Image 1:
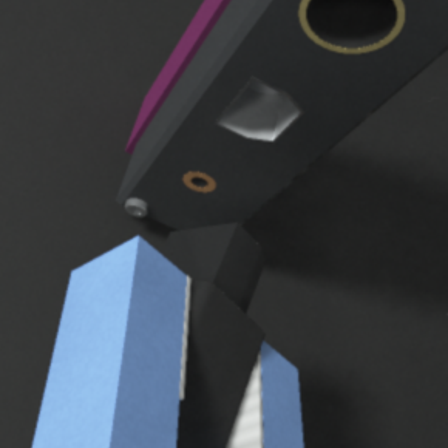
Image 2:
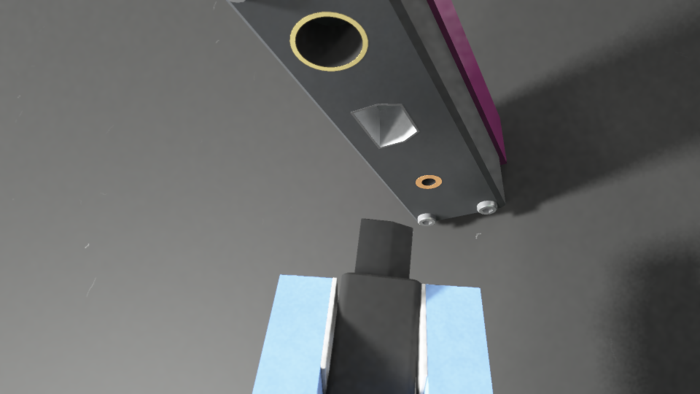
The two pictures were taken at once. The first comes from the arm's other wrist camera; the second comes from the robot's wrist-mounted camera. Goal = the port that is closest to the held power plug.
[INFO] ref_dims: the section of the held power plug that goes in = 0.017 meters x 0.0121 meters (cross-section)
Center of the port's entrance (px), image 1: [260, 114]
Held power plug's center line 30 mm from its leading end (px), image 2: [373, 360]
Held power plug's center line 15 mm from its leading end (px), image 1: [193, 314]
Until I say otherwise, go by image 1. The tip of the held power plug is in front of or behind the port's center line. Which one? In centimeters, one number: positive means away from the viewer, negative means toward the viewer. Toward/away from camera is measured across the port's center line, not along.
0.00
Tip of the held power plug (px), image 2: [386, 233]
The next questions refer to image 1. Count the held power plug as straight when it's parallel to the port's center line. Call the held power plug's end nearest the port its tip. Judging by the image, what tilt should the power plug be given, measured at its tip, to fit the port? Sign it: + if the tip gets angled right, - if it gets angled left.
-8°
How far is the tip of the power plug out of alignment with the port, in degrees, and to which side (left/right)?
8 degrees, right
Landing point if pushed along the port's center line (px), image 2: [384, 126]
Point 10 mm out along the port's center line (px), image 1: [251, 152]
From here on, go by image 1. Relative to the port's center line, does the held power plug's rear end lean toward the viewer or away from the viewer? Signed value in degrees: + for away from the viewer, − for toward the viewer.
-1
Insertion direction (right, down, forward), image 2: [0.02, -0.87, 0.50]
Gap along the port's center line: 3.27 cm
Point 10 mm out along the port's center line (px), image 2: [388, 155]
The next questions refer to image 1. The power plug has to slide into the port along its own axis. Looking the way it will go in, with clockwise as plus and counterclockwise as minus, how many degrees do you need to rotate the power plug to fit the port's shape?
-26°
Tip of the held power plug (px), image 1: [222, 245]
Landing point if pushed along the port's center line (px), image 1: [255, 113]
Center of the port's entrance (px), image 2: [387, 125]
